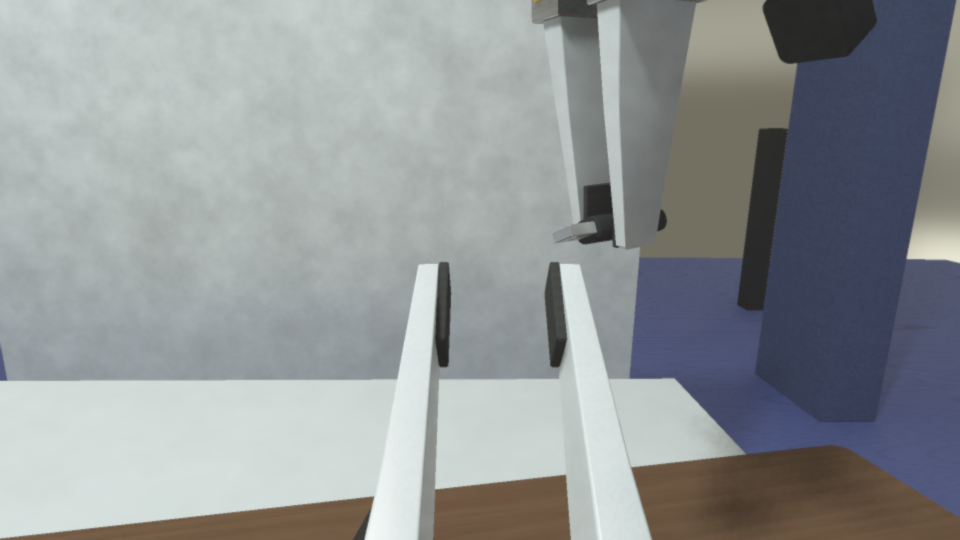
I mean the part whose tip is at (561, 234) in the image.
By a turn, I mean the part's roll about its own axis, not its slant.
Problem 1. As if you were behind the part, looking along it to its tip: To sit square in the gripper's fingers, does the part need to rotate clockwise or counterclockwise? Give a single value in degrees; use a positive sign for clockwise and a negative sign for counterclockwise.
-23
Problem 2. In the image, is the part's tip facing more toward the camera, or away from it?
Toward
